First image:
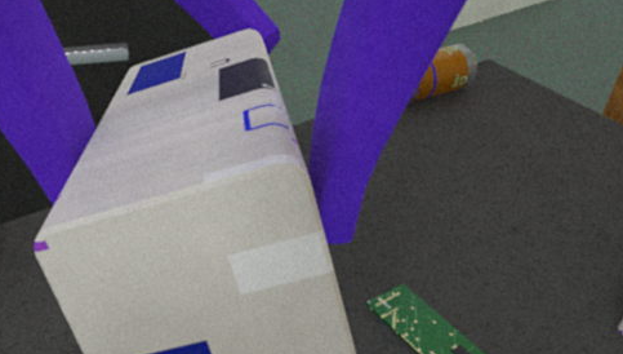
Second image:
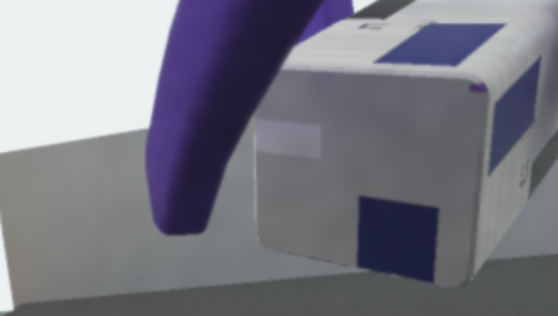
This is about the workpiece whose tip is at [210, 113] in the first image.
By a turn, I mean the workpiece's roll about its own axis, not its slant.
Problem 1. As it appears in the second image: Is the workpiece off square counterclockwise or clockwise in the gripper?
Clockwise
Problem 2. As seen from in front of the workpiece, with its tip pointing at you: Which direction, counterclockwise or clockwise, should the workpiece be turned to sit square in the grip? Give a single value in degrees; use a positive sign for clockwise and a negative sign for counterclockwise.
-14
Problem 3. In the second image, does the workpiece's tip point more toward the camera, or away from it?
Toward
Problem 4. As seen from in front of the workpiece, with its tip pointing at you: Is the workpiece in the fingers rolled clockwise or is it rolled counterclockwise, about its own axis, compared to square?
Clockwise
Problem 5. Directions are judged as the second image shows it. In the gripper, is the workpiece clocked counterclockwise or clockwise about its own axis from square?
Clockwise
